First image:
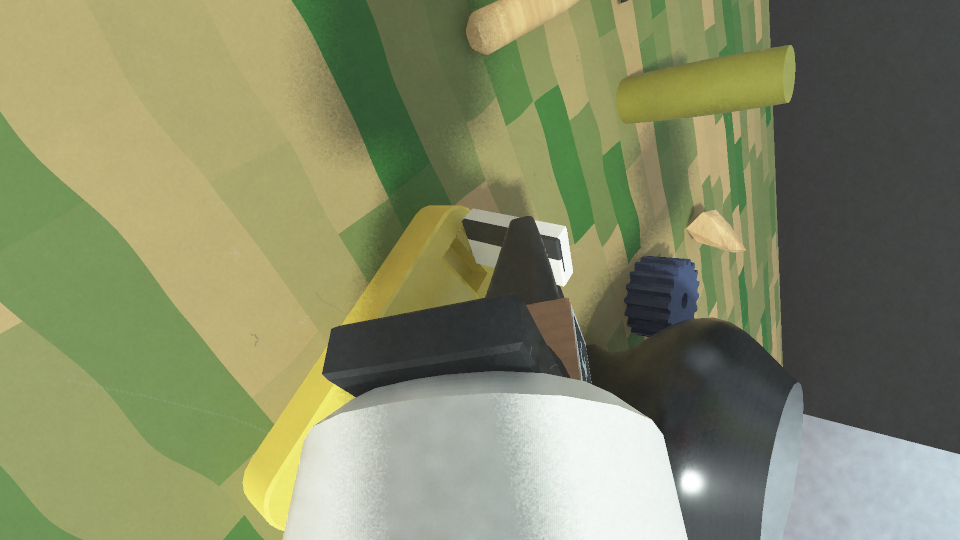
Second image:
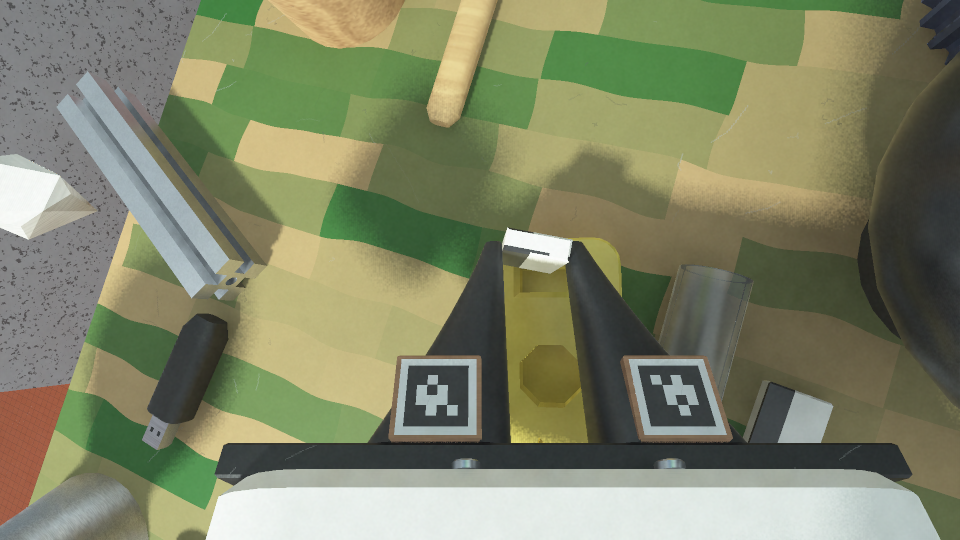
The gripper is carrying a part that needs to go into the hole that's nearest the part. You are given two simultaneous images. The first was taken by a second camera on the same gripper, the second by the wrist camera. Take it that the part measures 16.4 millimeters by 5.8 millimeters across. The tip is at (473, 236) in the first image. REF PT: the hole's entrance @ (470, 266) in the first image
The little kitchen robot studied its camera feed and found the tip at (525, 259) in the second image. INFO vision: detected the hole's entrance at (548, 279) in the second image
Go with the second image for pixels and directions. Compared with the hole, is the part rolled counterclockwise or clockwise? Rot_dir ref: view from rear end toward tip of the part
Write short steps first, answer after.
Across its tip, its midline runs from (501, 255) to (549, 264)
Matched to the hole, that would run from (500, 259) to (550, 259)
So it's rolled about 11° clockwise
Answer: Clockwise
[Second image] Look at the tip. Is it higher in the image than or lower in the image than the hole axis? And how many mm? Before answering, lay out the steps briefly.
Tip at (525, 259), hole at (548, 279)
Gap along the axis ≈ 1.9 mm
Pushed straight in, it lands at (526, 260)
Its miss has a component of 19.2 px toward the top of the picture
Scale that way ≈ 3.18 px/mm
Offset = 19.2 / 3.18 = 6.0 mm
Answer: 6.0 mm higher
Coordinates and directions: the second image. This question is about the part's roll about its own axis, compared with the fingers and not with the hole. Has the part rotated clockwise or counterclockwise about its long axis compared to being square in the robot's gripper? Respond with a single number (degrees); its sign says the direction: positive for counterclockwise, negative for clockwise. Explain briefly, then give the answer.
Across its tip, its midline runs from (501, 255) to (549, 264)
Square in the fingers, that would run from (500, 259) to (550, 259)
So it's rolled about 11° clockwise
Answer: -11
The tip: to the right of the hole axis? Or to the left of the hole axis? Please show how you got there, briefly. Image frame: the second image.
Tip at (525, 259), hole at (548, 279)
Gap along the axis ≈ 1.9 mm
Pushed straight in, it lands at (526, 260)
Its miss has a component of 21.9 px left
Scale that way ≈ 3.21 px/mm
Offset = 21.9 / 3.21 = 6.8 mm
Answer: Left
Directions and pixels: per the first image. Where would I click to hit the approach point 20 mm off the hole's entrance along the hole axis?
(524, 273)
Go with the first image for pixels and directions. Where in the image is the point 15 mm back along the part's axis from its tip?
(517, 246)
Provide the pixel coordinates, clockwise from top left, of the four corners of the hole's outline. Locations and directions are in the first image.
(460, 236), (491, 273), (480, 293), (447, 257)
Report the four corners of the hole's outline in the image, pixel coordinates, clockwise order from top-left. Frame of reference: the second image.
(518, 267), (578, 266), (579, 291), (519, 292)
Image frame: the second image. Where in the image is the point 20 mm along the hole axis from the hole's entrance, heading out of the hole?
(543, 272)
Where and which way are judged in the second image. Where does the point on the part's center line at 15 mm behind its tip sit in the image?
(531, 252)
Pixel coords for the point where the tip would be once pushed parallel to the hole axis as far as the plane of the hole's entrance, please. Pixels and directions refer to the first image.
(468, 235)
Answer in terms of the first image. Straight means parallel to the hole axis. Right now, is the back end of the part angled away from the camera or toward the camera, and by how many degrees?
Away from the camera, 11 degrees
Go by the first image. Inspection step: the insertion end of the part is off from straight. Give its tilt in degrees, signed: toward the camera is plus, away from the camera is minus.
11°
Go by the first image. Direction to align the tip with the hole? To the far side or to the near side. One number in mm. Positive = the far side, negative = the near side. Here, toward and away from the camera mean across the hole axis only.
2.3
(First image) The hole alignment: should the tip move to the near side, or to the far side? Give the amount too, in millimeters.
2.3 mm to the far side
